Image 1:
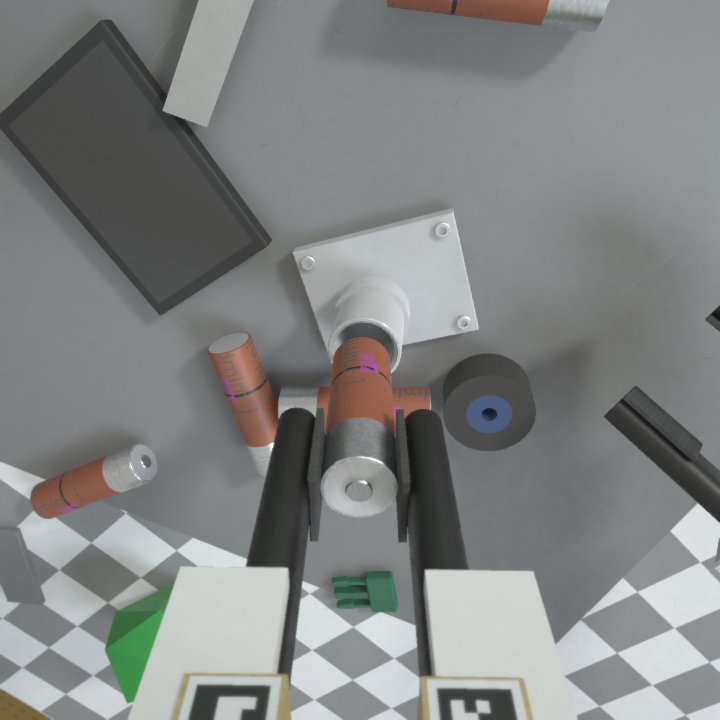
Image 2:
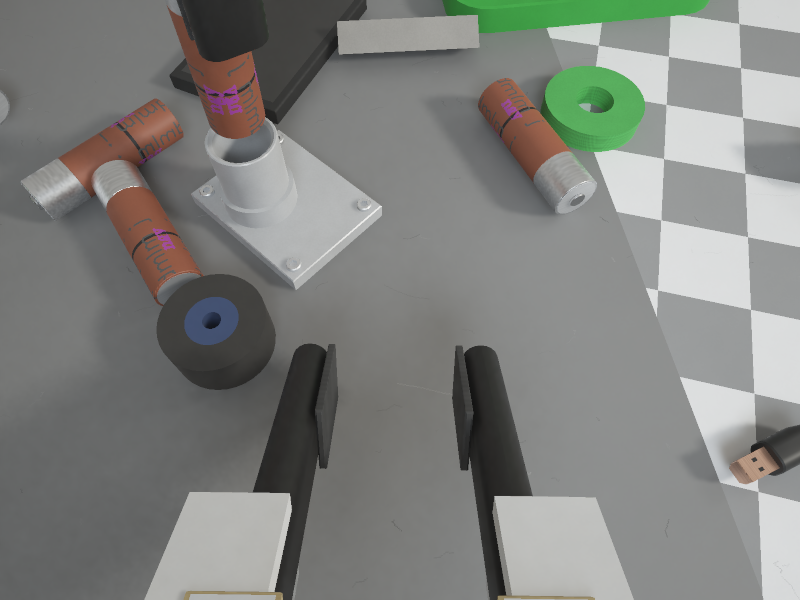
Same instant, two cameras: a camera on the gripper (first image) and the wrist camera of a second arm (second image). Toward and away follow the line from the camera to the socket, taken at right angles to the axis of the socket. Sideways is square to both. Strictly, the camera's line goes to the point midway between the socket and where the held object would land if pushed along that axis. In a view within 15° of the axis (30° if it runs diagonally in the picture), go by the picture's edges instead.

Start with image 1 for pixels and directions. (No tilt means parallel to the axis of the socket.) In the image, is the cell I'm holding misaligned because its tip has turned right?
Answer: No
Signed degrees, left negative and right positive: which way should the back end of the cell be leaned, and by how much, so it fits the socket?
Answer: -5.2°
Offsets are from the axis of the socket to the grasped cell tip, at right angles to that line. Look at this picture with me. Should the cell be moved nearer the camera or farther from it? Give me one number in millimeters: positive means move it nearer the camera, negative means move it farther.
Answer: -1.1 mm
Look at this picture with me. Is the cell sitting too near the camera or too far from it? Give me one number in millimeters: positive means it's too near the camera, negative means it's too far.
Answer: +1.1 mm
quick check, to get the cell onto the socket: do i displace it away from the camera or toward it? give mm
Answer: away from the camera, 1.1 mm
